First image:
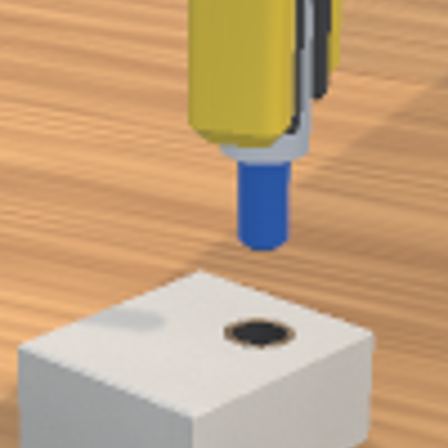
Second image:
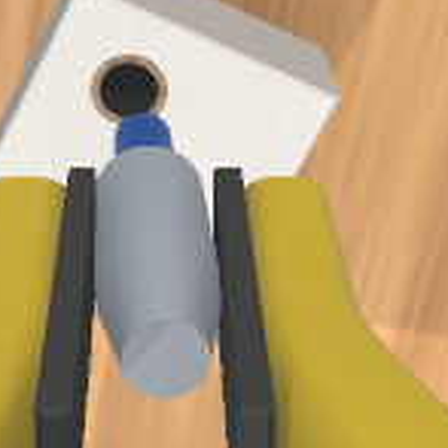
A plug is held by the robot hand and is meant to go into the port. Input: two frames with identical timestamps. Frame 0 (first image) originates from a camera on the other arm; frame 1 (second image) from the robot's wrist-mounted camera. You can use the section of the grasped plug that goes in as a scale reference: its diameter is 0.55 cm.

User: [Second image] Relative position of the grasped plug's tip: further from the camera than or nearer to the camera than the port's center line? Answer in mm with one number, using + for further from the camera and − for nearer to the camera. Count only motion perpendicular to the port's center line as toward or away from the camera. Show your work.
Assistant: The second image: leading end at (142, 135), port at (128, 90)
The first image: leading end at (263, 244), port at (259, 333)
Let g be the gap along the axis, d the offset away from the second image's camera, and s the offset to the right in the second image
s ≈ 1.5 mm
In the second image it looks 4.1 mm out along the axis: 0.43 g + 0.9 d - 0.01 s = 4.1
In the first image it looks 9.5 mm out along the axis: 0.92 g + 0.11 d - 0.38 s = 9.5
Solving: g = 11.0 mm, d = -0.7 mm
=> -0.7

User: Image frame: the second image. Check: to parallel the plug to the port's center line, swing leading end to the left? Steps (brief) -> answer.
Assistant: Leading end at (142, 135)
30 mm back along its center line: (163, 338)
If it were straight, that would be at (137, 338)
The difference has a component of 26.3 px to the right
At about 14.19 px/mm, that's 26.3 / 14.19 = 1.9 mm
Its back end leans asin(1.9 / 30) = 4° that way, so its leading end points to the left
=> no
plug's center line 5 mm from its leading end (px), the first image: (263, 200)
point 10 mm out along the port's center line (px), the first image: (261, 247)
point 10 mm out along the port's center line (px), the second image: (126, 135)
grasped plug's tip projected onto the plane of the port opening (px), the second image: (143, 85)
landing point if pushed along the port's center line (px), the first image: (260, 339)

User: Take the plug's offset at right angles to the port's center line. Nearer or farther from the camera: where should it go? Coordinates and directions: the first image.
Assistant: farther

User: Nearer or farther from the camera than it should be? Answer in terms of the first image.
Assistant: nearer
